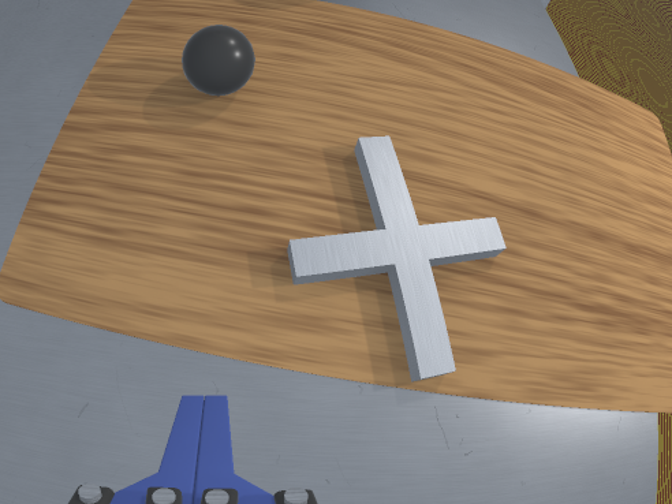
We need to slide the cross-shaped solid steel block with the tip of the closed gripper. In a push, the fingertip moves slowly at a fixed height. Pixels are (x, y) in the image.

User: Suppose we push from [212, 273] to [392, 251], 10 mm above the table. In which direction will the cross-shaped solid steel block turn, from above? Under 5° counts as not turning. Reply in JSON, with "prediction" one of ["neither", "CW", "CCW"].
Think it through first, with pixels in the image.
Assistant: In the image, it goes mostly right.
The center of mass is at [403, 248].
The push's line passes through the center of mass.
Pushing right, through the center of mass, slides it with almost no turn.
Answer: {"prediction": "neither"}
